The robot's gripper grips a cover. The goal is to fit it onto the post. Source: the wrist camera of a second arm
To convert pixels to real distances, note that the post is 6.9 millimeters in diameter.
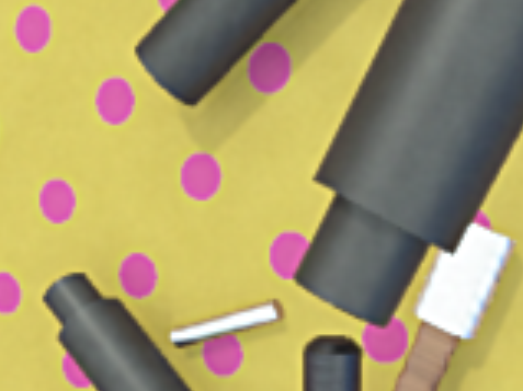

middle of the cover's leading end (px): (339, 303)
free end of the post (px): (333, 339)
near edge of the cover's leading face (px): (341, 311)
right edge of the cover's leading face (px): (386, 328)
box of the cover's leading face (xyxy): [291, 278, 386, 329]
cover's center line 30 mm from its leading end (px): (467, 58)
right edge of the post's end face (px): (354, 339)
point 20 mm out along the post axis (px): (338, 162)
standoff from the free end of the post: 4.5 mm
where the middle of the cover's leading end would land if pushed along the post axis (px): (338, 342)
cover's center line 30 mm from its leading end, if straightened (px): (347, 18)
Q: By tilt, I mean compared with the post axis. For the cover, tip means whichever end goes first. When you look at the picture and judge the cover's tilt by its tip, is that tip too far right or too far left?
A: The tip is too far left.
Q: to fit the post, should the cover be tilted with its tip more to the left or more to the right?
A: right
